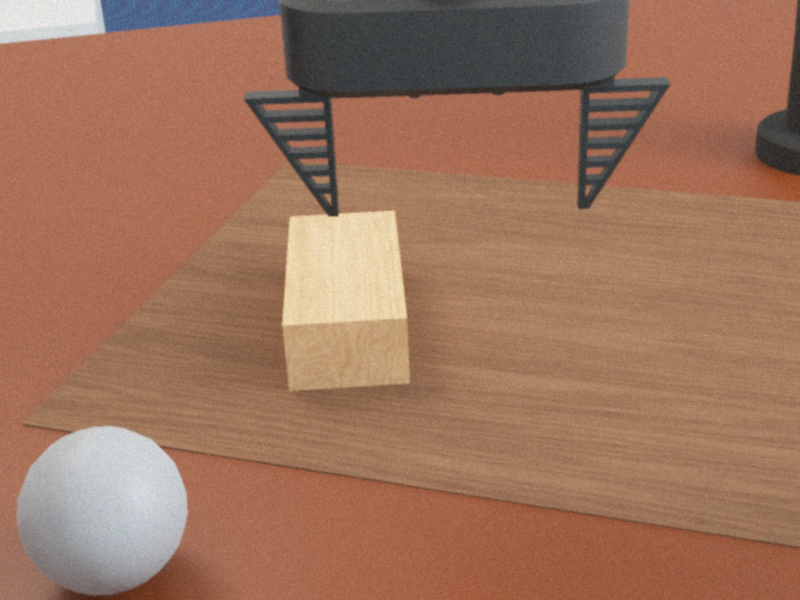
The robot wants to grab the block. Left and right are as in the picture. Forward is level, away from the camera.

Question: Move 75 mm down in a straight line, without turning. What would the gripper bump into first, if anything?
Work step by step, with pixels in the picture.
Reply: Path of the gripper's tip: [458, 210] to [460, 353]
Height above the table: 111 mm to 36 mm
Nothing is in the way.
Answer: Nothing
